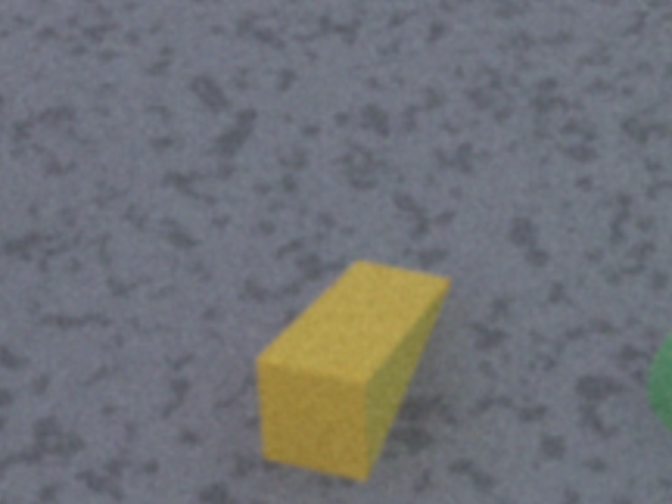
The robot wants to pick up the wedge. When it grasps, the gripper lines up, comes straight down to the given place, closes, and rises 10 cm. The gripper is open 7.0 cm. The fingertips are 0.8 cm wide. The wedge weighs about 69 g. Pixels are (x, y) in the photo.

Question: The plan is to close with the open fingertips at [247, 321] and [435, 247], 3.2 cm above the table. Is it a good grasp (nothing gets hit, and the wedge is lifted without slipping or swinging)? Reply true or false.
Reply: false
